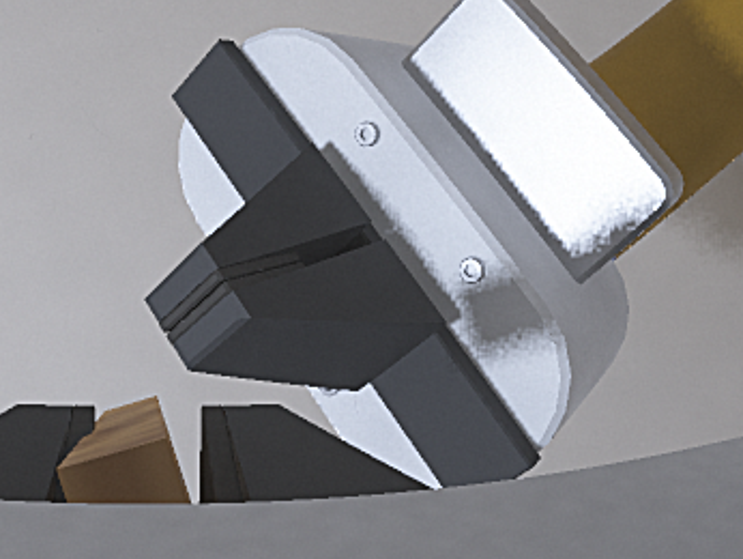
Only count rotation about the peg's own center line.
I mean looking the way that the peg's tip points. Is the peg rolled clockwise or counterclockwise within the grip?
Counterclockwise
